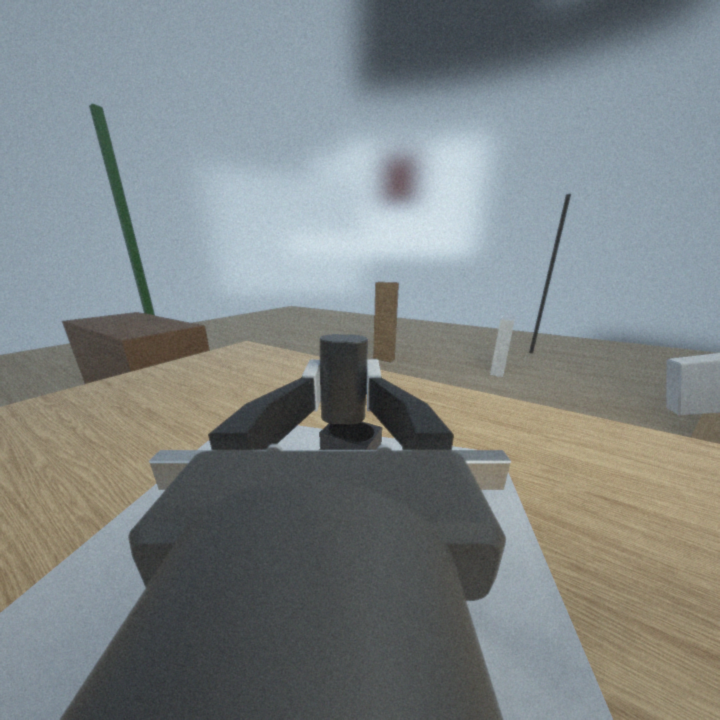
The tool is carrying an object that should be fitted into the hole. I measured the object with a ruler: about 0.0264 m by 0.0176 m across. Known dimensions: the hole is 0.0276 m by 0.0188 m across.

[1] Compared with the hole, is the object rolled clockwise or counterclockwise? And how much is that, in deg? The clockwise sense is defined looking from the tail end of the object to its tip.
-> 26 degrees counterclockwise
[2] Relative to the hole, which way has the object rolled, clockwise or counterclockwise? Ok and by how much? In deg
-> 26 degrees counterclockwise
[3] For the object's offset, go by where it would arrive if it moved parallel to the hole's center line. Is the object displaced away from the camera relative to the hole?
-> Yes
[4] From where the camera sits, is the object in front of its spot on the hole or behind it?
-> behind
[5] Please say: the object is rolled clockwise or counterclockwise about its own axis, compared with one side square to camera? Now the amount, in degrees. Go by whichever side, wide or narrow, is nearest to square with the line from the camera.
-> 3 degrees clockwise
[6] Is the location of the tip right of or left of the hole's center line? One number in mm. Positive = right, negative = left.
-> -5
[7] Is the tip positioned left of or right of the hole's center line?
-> left
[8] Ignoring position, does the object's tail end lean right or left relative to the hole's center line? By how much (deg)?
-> 1 degree right
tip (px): (343, 417)
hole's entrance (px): (351, 429)
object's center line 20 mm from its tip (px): (343, 386)
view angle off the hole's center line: 56 degrees
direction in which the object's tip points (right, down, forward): [-0.03, 0.95, 0.32]
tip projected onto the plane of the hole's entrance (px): (343, 423)
